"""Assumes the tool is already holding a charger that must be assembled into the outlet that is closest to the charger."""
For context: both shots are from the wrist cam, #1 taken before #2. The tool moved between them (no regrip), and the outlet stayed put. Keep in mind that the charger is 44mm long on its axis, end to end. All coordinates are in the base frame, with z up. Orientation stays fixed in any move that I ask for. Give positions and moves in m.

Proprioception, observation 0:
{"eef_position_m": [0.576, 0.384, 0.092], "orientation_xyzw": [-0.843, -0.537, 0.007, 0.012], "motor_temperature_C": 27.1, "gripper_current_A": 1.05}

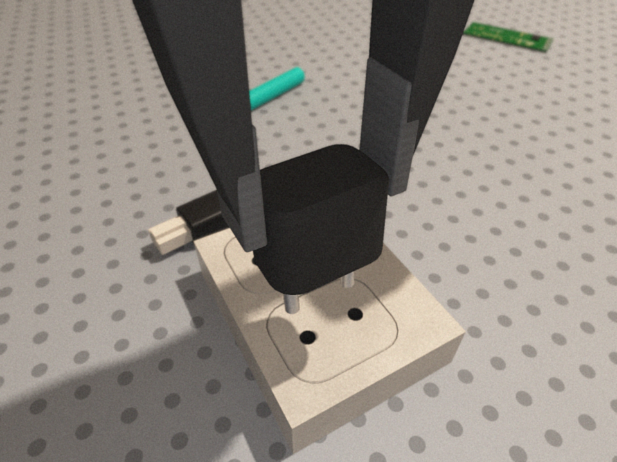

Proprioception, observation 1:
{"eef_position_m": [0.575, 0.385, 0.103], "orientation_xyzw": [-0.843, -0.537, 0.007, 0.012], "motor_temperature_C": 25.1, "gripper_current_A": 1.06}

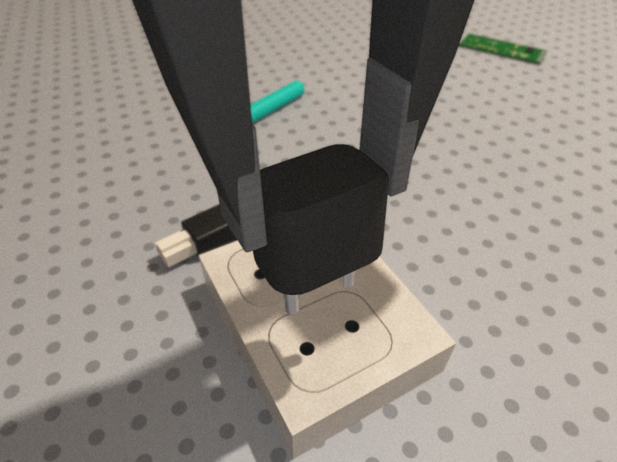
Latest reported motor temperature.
25.1 C

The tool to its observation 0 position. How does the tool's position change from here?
[0.001, -0.001, -0.011]
